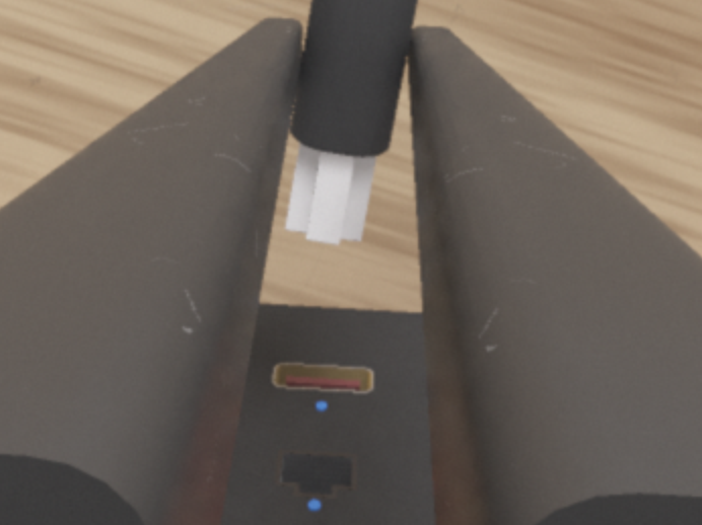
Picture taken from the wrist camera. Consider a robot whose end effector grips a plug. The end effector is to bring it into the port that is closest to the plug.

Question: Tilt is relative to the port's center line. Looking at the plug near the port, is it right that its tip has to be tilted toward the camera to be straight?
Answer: No

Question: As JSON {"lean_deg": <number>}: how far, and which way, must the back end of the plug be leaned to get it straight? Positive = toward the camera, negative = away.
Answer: {"lean_deg": 5}

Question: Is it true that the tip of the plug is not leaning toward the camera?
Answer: No

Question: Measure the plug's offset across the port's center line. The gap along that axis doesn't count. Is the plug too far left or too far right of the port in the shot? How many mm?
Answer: Left, 0.8 mm

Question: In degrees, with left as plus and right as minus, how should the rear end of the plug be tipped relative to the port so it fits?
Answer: +7°

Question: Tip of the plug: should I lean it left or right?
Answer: Right.
